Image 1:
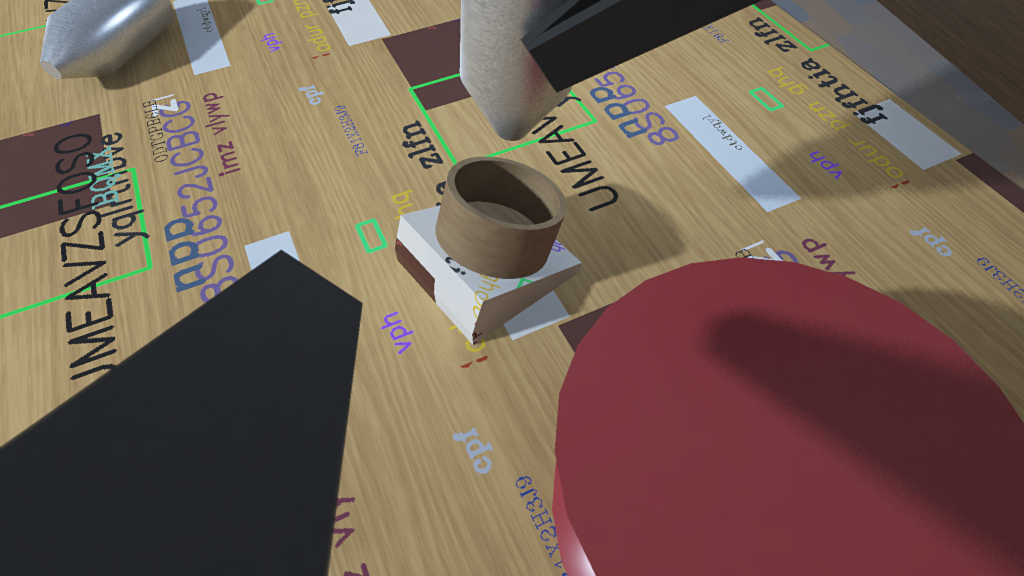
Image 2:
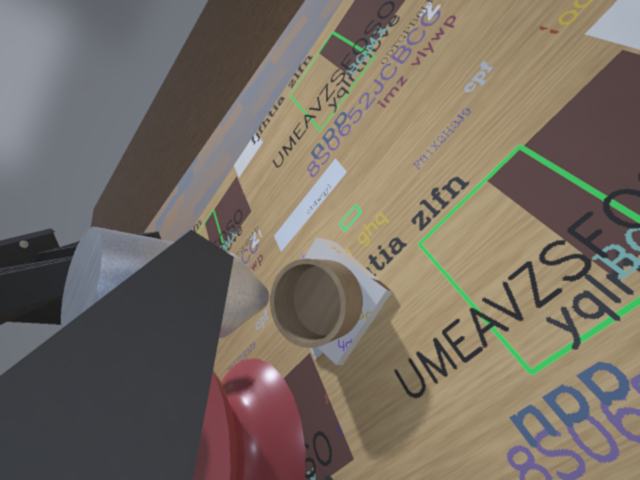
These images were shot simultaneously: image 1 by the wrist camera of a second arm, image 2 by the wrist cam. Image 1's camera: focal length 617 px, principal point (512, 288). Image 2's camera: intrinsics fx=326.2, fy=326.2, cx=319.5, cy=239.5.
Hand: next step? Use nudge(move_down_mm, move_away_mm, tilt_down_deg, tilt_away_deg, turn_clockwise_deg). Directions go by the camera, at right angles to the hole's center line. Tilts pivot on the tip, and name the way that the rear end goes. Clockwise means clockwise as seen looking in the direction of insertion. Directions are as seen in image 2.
nudge(4.7, -5.7, 9, -11, 0)
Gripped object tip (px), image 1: (511, 130)
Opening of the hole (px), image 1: (508, 190)
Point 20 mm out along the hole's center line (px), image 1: (525, 134)
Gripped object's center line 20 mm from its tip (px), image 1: (517, 67)
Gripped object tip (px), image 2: (261, 297)
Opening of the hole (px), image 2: (305, 302)
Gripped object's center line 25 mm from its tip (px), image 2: (203, 292)
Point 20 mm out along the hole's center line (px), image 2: (279, 307)
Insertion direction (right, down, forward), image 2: [0.47, 0.08, 0.88]
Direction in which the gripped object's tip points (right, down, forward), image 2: [0.65, 0.19, 0.73]
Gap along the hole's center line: 22.8 mm
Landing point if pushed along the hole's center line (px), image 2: (293, 293)
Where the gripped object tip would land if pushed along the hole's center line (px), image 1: (491, 196)

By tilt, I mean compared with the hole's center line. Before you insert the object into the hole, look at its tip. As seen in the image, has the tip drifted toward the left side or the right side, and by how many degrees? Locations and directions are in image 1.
The right side, 8 degrees

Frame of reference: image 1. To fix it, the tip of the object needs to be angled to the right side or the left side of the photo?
It needs to be angled to the left side.

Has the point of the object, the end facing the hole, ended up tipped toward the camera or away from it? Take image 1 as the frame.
Away from it

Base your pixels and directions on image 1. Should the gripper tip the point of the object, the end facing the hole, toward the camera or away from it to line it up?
Toward the camera
